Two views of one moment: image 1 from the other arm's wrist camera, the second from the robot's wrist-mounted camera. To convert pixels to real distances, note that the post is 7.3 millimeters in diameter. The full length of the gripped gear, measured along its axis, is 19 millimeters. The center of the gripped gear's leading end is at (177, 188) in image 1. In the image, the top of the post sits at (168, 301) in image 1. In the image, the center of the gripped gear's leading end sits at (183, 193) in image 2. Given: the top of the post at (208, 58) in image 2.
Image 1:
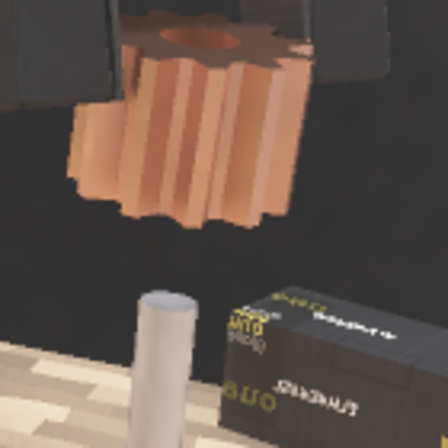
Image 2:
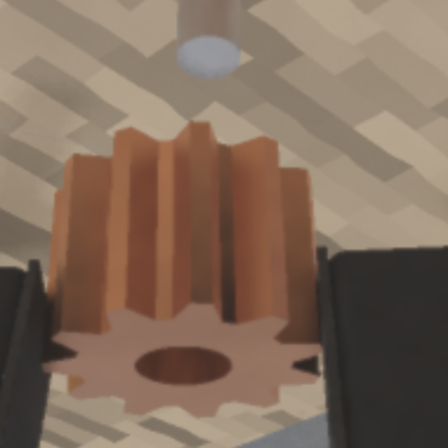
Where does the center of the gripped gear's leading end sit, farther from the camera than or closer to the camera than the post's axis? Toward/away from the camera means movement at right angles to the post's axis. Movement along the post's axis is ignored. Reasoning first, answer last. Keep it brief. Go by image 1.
Image 1: leading end at (177, 188), post at (168, 301)
Image 2: leading end at (183, 193), post at (208, 58)
Let g be the gap along the axis, d the offset away from image 1's camera, and s the offset to the right in image 1
s ≈ -0.4 mm
In image 1 it looks 14.1 mm out along the axis: 0.95 g + 0.33 d = 14.1
In image 2 it looks 14.4 mm out along the axis: 0.75 g - 0.55 d + 0.37 s = 14.4
Solving: g = 16.3 mm, d = -4.2 mm
So: closer
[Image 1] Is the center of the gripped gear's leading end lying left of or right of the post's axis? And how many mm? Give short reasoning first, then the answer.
Leading end at (177, 188), post at (168, 301)
Gap along the axis ≈ 16.4 mm
Pushed straight on, it lands at (164, 312)
Its miss has a component of 3.4 px left
Scale that way ≈ 8.0 px/mm
Offset = 3.4 / 8.0 = 0.4 mm
So: left, 0.4 mm
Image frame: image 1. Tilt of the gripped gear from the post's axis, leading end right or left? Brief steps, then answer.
Leading end at (177, 188)
10 mm back along its center line: (189, 111)
If it were straight, that would be at (185, 110)
The difference has a component of 3.6 px right
At about 8.36 px/mm, that's 3.6 / 8.36 = 0.4 mm
Its back end leans asin(0.4 / 10) = 2° that way, so its leading end points left
So: left
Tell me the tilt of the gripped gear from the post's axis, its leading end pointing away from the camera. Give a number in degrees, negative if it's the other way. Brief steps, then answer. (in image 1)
If it were straight, the gripped gear would be seen about 74° from end-on
It's seen about 71° from end-on
Its back end leans 74 - 71 = 3° closer to the camera, so its leading end points farther from the camera
So: 3
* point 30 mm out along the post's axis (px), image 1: (192, 74)
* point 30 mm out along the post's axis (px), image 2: (210, 290)
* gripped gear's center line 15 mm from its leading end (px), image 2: (183, 324)
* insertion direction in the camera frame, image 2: [0.01, -0.75, 0.66]
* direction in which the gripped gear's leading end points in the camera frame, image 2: [0.00, -0.80, 0.61]
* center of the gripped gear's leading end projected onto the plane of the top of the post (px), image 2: (185, 77)
